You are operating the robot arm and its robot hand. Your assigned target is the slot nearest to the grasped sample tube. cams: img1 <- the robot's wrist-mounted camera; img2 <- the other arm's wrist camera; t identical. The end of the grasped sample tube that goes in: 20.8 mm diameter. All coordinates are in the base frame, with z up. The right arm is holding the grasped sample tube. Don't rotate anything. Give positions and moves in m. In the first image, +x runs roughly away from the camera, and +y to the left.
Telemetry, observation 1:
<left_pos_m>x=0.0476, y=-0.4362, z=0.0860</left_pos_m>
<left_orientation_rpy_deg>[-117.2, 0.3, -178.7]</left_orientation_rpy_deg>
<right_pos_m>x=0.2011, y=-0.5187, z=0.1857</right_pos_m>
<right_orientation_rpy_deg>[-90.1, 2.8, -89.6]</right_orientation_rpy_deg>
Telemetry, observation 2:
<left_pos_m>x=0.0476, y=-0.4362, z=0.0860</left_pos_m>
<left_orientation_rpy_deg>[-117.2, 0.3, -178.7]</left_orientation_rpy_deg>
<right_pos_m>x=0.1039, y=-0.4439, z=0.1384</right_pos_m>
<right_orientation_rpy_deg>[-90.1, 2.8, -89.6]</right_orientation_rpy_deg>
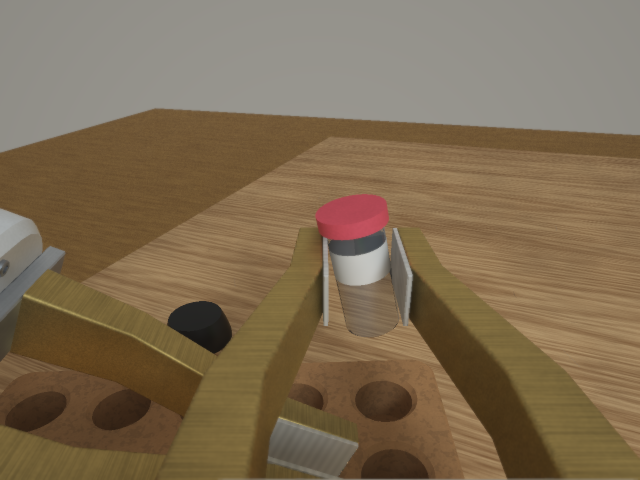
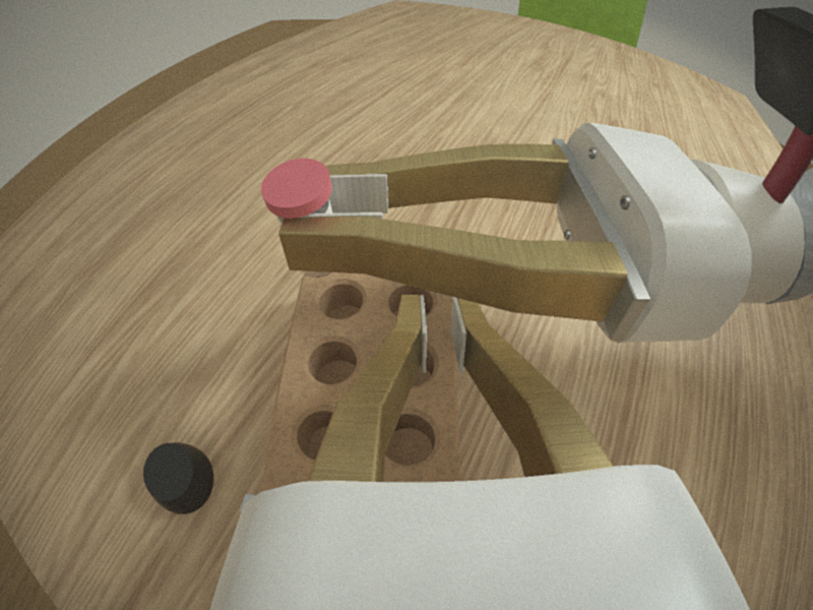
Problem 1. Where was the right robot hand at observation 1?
x=0.2011, y=-0.5187, z=0.1857
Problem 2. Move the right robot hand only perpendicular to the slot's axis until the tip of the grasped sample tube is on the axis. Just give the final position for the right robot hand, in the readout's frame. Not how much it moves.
x=0.0993, y=-0.4478, z=0.1384
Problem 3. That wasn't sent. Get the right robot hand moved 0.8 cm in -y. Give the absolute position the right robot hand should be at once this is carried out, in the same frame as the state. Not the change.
x=0.1039, y=-0.4519, z=0.1384
